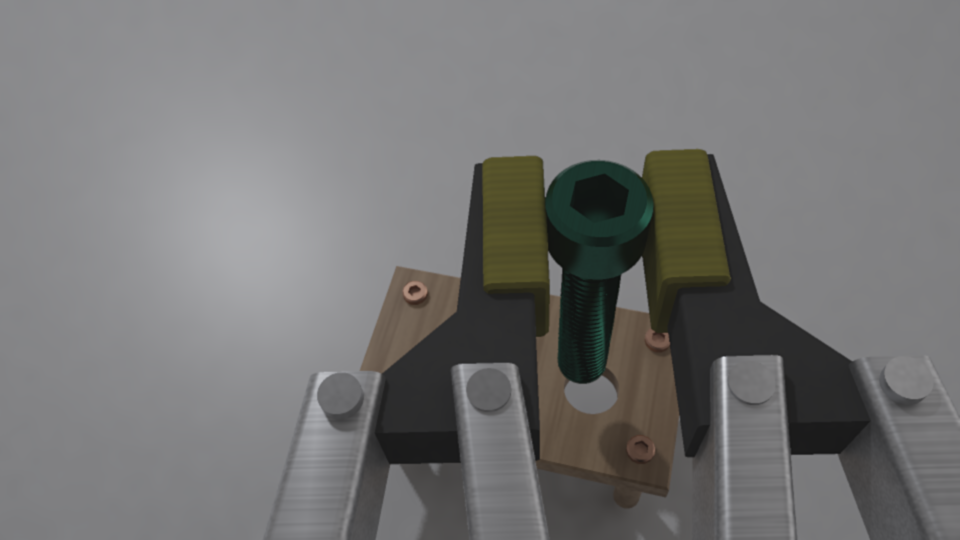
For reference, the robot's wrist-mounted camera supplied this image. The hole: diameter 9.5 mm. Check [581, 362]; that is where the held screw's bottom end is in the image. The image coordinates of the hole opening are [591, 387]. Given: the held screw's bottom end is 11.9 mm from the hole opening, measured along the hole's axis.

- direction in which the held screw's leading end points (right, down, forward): [0.06, 0.52, 0.85]
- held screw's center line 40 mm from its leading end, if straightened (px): [596, 220]
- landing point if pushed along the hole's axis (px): [578, 391]
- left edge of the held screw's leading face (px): [558, 359]

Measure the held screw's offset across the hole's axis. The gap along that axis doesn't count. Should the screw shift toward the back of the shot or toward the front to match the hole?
Toward the back

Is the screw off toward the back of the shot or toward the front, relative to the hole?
Toward the front
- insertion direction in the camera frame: [0.06, 0.52, 0.85]
